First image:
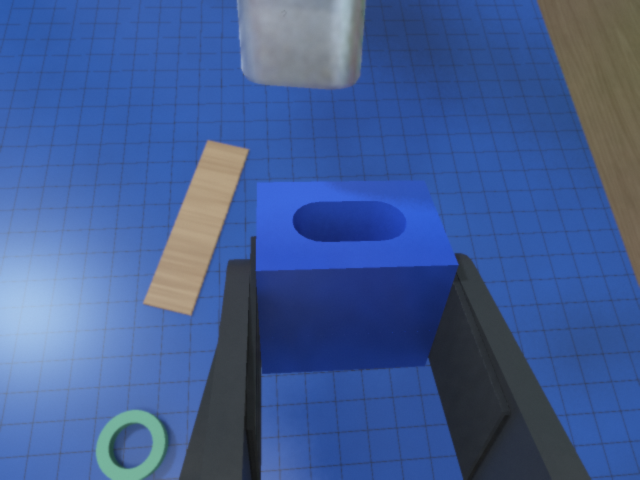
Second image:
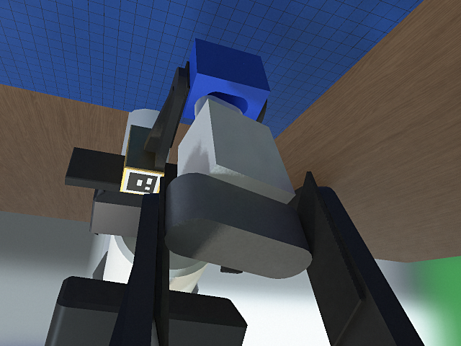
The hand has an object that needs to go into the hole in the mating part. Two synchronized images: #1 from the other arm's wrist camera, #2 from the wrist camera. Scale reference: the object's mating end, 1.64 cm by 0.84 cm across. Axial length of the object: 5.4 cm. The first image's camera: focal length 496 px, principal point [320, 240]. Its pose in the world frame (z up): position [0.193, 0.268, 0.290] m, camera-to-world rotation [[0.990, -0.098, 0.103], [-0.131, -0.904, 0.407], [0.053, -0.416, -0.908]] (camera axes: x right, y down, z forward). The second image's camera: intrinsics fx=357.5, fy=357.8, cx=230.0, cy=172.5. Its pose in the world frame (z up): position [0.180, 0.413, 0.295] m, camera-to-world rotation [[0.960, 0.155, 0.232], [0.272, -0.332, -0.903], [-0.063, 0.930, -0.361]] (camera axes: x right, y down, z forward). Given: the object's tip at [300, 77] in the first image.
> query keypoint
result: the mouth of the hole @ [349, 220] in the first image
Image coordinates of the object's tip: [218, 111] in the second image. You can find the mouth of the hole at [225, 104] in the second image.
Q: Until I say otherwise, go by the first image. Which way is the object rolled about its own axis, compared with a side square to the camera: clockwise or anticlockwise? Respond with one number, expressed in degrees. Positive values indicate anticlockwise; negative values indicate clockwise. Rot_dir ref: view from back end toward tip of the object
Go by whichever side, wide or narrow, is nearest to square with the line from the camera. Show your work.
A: Across its tip, its midline runs from [246, 73] to [356, 81]
Square to the camera, that would run from [245, 76] to [356, 78]
So it's rolled about 9° clockwise
Answer: -9
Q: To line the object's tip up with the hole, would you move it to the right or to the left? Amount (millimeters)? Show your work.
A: Tip at [300, 77], hole at [349, 220]
Gap along the axis ≈ 18.2 mm
Pushed straight in, it lands at [298, 184]
Its miss has a component of 52.9 px to the left
Scale that way ≈ 6.36 px/mm
Offset = 52.9 / 6.36 = 8.3 mm
Answer: 8.3 mm right
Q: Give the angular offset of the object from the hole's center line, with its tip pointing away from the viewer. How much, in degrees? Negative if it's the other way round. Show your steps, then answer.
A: If it were straight, the object would be seen about 66° from end-on
It's seen about 72° from end-on
Its back end leans 72 - 66 = 6° away from the viewer, so its tip points toward the viewer
Answer: -6
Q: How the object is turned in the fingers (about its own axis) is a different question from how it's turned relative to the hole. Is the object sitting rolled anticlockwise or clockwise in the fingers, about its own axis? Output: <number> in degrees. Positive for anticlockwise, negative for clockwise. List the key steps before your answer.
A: Across its tip, its midline runs from [246, 73] to [356, 81]
Square in the fingers, that would run from [246, 82] to [351, 72]
So it's rolled about 28° clockwise
Answer: -28
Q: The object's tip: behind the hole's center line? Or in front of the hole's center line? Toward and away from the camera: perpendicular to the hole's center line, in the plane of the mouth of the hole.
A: behind
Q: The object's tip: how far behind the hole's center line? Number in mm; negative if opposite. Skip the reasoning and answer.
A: 8.4
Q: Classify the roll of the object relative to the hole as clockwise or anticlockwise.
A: clockwise
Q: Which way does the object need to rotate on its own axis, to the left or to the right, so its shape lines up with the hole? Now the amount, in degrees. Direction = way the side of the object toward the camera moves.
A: 13 degrees right
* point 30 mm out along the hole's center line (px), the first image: [372, 12]
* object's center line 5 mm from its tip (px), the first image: [301, 39]
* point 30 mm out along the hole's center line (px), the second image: [233, 162]
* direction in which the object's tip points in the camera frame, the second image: [-0.12, -0.66, 0.74]
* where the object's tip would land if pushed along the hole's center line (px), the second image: [215, 79]
